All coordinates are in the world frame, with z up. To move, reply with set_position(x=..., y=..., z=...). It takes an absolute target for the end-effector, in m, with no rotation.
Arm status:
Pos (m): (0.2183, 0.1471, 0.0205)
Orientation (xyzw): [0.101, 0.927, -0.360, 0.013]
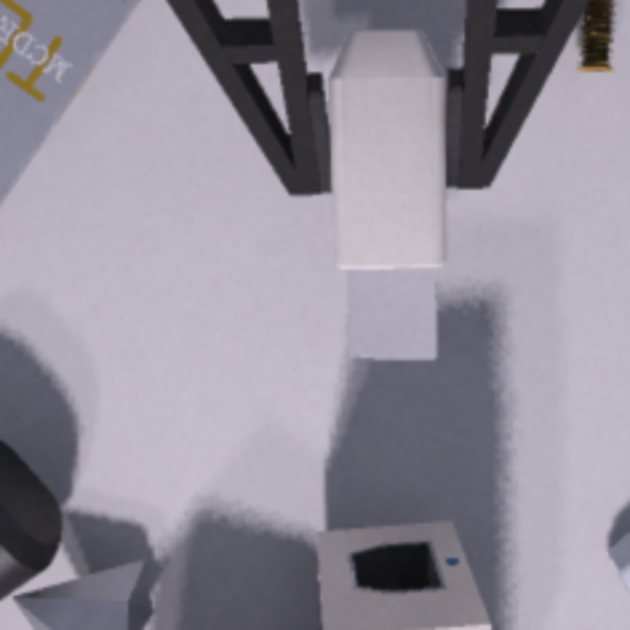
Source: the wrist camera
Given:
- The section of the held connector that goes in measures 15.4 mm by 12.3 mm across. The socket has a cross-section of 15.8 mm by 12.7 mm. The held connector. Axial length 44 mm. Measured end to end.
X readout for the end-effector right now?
0.2183 m
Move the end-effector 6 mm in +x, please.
set_position(x=0.2243, y=0.1471, z=0.0205)
